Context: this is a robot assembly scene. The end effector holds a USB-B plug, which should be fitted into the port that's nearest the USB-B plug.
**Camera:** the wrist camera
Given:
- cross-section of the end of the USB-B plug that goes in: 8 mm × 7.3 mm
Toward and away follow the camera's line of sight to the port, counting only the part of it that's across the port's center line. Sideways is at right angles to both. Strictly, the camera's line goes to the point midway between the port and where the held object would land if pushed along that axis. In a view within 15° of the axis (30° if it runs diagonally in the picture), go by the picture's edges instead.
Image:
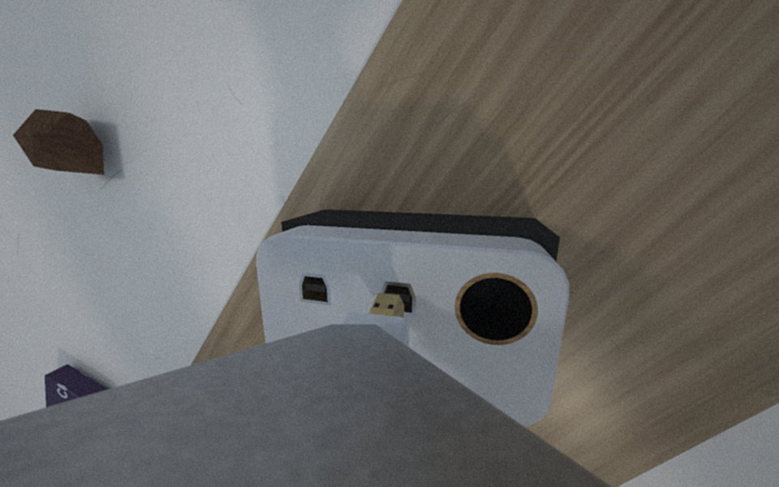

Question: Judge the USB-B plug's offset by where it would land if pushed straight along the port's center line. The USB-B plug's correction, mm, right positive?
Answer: 1.1 mm
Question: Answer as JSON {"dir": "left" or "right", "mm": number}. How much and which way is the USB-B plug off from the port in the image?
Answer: {"dir": "left", "mm": 1.1}
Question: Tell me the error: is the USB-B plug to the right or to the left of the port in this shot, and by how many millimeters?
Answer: To the left, 1.1 millimeters
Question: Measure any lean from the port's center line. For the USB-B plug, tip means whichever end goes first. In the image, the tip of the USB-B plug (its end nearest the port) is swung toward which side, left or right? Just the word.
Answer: left
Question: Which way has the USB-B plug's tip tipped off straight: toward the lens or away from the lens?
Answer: Toward the lens, by 6°.
